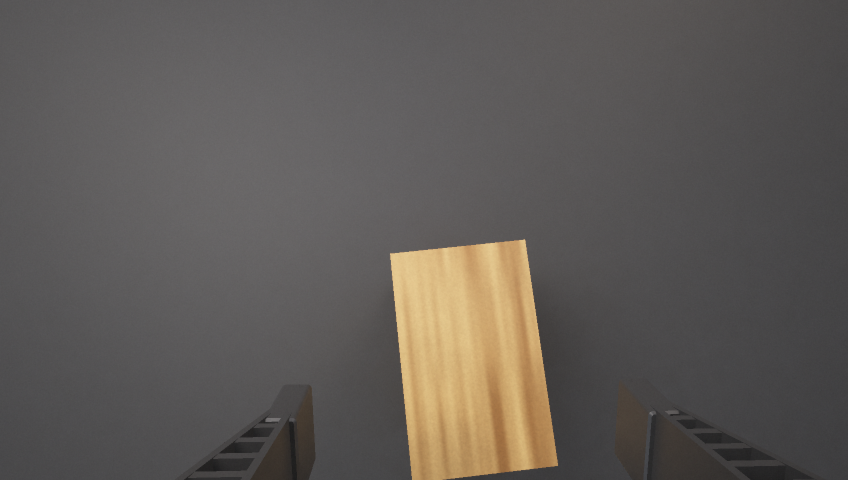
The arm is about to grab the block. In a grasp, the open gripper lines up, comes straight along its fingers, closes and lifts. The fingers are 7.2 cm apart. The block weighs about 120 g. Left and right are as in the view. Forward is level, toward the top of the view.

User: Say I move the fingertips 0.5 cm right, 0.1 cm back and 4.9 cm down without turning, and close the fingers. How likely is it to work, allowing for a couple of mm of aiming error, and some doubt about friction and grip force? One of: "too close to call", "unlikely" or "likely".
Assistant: likely

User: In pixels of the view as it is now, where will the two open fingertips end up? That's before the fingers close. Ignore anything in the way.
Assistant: (360, 396) and (572, 392)
